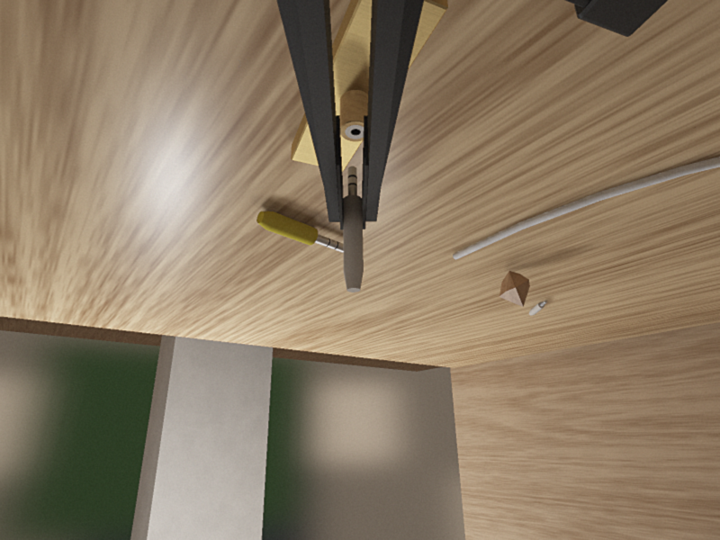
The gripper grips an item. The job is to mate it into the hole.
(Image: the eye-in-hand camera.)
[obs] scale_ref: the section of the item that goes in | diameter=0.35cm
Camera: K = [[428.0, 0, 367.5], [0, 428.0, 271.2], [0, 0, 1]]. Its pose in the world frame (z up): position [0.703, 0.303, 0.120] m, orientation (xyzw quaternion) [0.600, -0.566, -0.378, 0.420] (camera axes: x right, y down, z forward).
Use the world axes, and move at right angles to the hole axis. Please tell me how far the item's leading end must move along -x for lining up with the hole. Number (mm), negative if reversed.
-3
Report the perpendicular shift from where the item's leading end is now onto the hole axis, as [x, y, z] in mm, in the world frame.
[3.0, -1.3, 0.0]
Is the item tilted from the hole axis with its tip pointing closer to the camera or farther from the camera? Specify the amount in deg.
0°
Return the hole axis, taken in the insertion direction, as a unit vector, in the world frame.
[0.00, 0.00, -1.00]
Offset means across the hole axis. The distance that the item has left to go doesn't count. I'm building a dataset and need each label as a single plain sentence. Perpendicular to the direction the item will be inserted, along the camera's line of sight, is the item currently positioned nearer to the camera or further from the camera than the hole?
It is positioned further from the camera.
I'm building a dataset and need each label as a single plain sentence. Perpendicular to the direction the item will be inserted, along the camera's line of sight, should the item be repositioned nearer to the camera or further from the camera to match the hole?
It should be repositioned nearer to the camera.
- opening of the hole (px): (355, 132)
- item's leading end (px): (352, 167)
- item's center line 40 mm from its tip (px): (353, 264)
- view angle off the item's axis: 55°
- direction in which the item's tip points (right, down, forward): [-0.02, -0.93, 0.36]
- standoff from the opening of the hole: 14 mm
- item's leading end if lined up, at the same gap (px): (356, 163)
